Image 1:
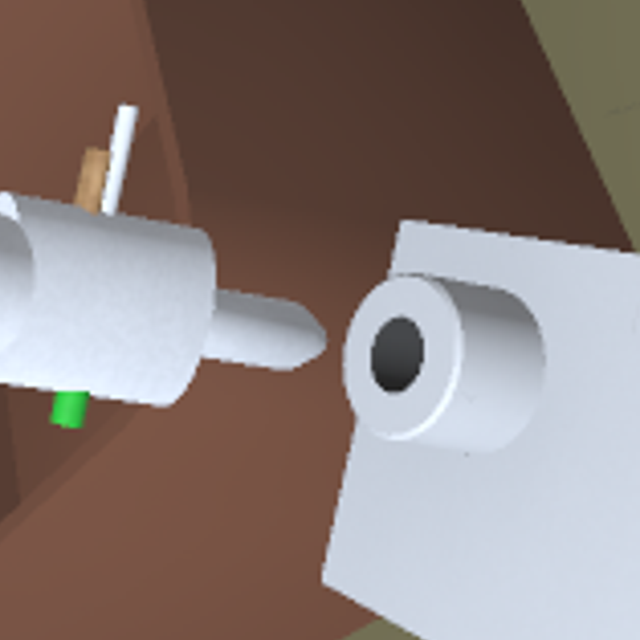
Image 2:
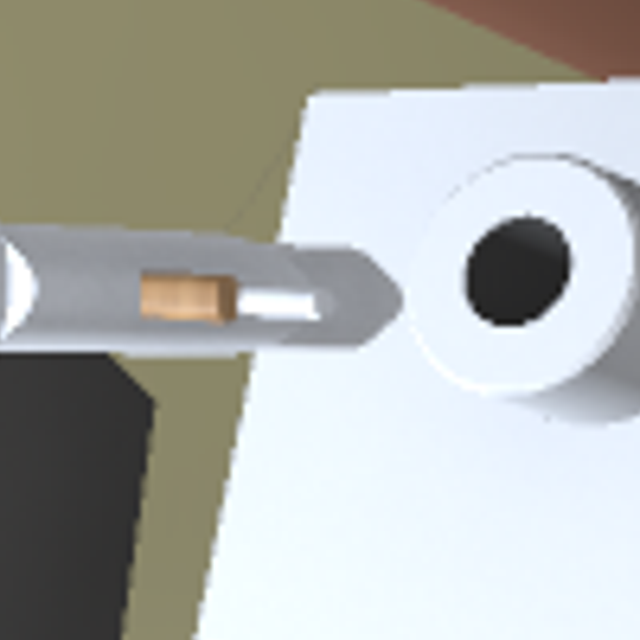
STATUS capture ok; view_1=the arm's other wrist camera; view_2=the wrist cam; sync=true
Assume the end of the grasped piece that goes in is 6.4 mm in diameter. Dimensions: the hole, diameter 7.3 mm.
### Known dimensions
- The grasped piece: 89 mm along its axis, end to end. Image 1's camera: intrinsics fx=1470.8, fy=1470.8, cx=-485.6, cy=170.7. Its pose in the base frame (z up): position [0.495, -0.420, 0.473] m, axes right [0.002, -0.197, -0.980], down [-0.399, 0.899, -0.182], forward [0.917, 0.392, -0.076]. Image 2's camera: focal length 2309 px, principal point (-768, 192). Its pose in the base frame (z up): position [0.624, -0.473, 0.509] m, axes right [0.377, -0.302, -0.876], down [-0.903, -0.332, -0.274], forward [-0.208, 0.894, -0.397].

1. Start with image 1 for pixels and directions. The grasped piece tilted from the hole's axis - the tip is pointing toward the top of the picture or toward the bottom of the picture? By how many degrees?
0.7° up

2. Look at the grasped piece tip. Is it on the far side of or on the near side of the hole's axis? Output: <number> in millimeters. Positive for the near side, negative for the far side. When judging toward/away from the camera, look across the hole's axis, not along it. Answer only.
+5

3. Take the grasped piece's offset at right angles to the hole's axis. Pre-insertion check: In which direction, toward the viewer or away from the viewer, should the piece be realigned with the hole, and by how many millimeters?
Away from the viewer, 5 mm

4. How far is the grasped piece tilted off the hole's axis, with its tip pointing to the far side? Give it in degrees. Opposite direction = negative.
+13.4

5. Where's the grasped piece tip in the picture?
(313, 339)

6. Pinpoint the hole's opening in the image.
(396, 354)

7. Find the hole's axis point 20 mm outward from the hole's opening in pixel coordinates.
(202, 319)

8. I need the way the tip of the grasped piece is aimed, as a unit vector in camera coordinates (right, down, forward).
[0.94, 0.16, 0.31]

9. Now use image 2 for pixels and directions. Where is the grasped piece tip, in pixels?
(381, 299)

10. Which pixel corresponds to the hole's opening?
(516, 271)

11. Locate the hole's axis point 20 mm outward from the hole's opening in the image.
(305, 187)

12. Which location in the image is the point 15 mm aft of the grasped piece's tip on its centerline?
(206, 293)

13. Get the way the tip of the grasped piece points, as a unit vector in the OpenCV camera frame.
[0.91, 0.04, 0.42]

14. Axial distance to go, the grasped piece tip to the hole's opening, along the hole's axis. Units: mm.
12 mm

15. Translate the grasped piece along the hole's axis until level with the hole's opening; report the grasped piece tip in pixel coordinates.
(506, 346)

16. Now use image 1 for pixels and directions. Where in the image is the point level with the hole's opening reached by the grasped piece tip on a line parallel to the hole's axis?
(432, 361)

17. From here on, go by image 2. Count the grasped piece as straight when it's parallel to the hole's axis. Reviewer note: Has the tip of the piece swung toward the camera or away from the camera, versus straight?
The tip has swung 4.0° away from the camera.

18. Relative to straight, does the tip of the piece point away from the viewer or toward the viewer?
away

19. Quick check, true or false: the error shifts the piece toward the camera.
True

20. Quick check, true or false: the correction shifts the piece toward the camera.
False
